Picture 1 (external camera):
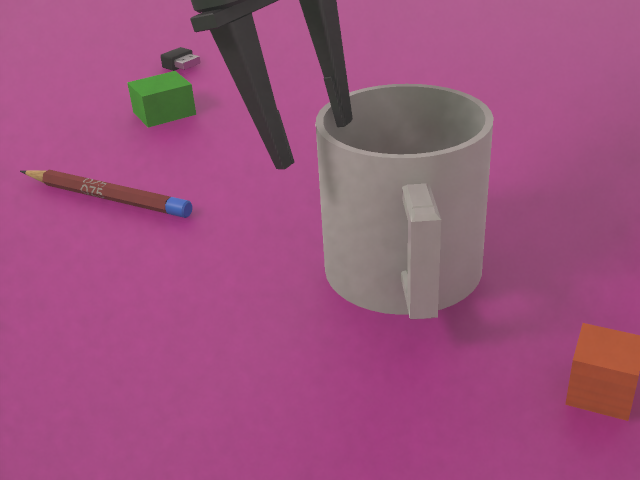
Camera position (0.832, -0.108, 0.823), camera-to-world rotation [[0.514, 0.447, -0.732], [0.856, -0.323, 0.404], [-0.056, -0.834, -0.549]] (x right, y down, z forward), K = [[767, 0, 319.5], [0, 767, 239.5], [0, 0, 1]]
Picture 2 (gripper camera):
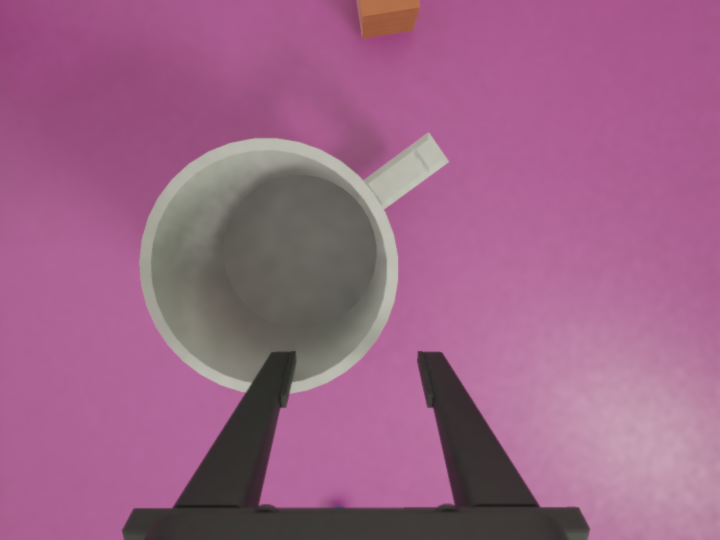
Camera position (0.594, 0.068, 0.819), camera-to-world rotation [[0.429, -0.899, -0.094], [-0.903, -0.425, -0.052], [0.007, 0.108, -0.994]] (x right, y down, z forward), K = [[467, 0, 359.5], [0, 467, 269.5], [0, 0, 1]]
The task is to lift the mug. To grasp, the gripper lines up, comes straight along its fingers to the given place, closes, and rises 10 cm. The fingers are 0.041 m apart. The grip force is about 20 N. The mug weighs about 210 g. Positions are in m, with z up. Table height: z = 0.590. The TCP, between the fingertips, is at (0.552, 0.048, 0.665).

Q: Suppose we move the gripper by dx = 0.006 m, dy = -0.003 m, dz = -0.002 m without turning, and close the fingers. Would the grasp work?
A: Yes.
